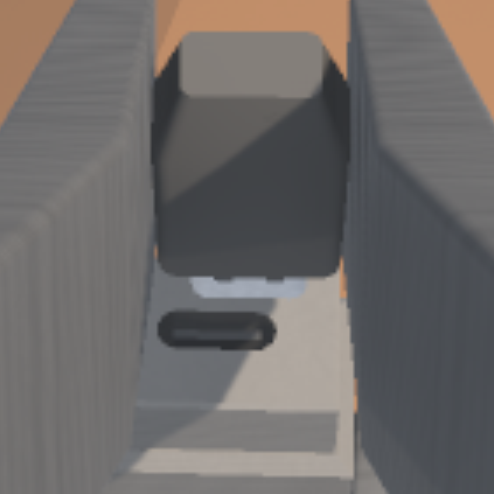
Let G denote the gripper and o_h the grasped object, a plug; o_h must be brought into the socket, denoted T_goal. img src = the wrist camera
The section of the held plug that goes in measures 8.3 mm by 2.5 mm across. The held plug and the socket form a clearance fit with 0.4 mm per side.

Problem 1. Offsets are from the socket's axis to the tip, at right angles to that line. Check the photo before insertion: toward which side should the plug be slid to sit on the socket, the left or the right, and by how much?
The left, 2.4 mm
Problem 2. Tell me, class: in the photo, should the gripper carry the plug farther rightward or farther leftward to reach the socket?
It should carry it farther leftward.
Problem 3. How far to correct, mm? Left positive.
2.4 mm
